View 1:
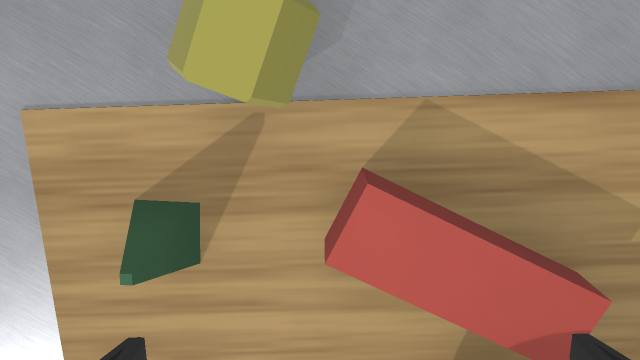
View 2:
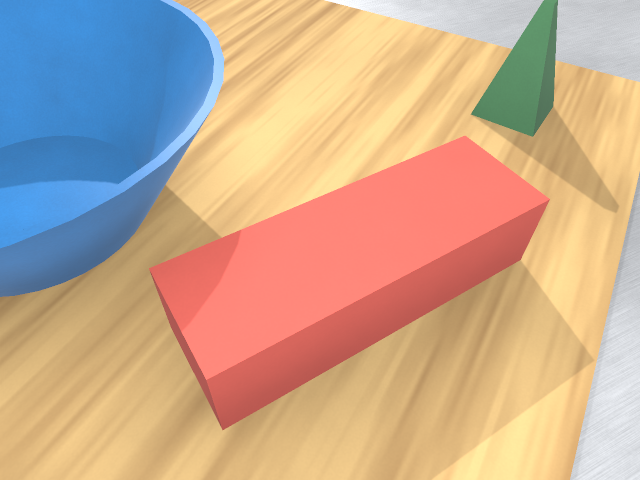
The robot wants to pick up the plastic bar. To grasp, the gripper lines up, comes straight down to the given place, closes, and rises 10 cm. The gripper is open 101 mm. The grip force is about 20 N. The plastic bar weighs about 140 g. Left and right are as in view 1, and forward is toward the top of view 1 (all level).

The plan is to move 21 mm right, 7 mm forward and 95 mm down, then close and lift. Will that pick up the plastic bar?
No

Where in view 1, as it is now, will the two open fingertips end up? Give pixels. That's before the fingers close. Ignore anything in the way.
(271, 206) and (512, 204)

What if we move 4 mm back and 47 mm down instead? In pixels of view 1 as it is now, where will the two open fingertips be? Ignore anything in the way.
(195, 280) and (500, 277)

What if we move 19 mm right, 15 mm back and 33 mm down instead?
(247, 334) and (575, 331)

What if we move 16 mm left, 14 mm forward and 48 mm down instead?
(142, 227) and (454, 224)

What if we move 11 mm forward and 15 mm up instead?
(116, 342) and (612, 338)
